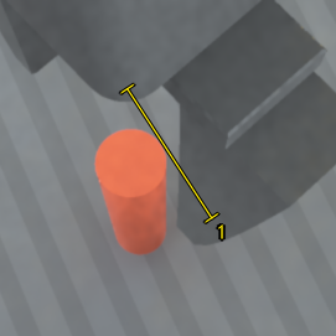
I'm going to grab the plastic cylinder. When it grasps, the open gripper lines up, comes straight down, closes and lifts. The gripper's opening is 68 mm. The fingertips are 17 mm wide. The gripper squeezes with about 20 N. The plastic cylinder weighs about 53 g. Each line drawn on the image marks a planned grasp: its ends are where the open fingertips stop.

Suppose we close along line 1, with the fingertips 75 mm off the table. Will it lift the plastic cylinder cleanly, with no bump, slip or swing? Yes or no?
No
